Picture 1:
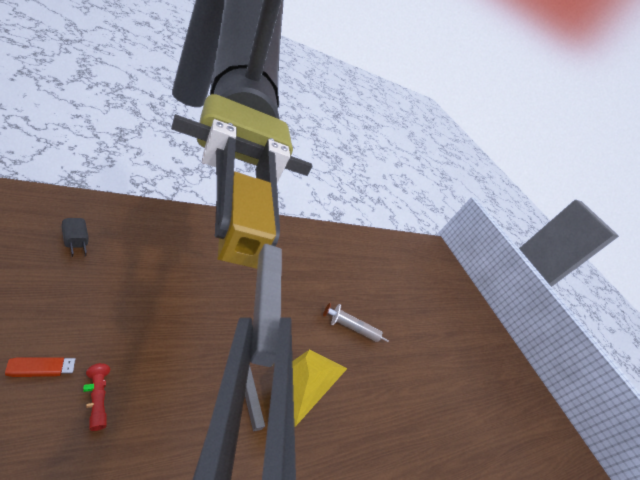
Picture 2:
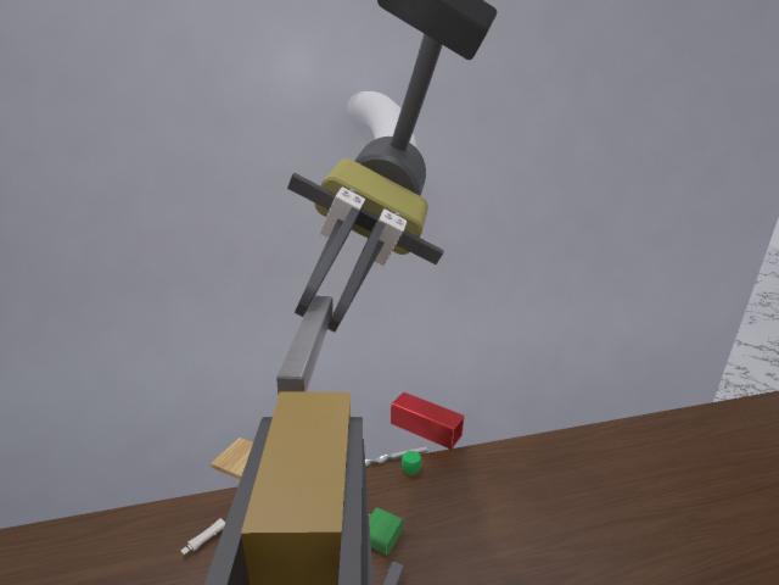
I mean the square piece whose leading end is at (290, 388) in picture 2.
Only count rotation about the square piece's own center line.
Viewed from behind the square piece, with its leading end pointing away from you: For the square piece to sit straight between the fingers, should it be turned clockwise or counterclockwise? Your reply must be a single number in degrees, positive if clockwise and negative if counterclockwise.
-25
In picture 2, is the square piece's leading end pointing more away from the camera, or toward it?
Toward
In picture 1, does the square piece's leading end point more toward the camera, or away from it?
Away
